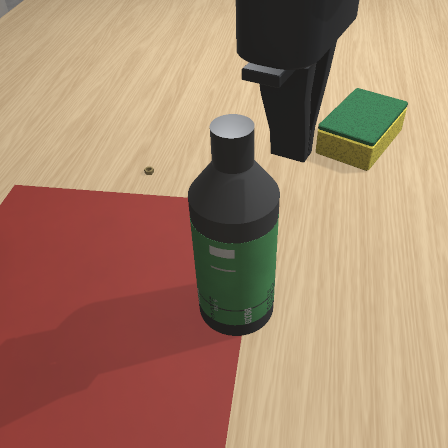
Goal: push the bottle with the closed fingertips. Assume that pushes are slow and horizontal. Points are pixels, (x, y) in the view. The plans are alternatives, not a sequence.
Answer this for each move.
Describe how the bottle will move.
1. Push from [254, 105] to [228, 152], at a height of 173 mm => It starts to tip over.
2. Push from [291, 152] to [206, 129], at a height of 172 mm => It starts to tip over.
